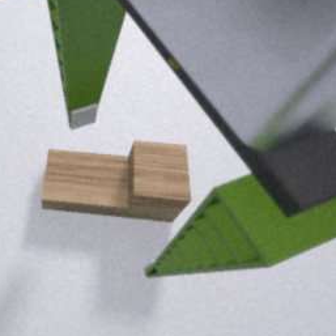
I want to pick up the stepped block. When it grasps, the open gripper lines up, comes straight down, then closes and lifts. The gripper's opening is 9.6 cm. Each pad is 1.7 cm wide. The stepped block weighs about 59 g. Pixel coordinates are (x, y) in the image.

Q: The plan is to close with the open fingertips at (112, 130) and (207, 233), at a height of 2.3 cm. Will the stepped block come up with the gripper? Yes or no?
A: Yes
